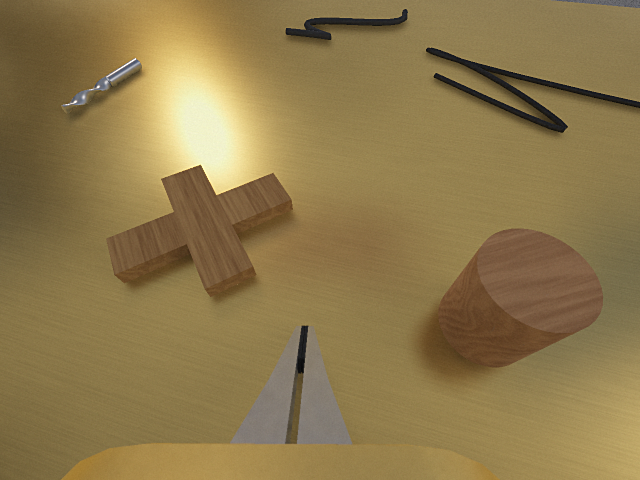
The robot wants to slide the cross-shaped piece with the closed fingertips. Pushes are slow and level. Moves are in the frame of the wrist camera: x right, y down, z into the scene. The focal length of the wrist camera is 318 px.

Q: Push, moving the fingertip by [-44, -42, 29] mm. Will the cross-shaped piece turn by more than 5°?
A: No.

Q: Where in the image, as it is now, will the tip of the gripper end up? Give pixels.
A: [235, 250]

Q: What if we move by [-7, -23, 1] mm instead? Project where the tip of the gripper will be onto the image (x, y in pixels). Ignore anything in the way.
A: [292, 288]

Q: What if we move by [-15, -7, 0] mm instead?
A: [275, 318]
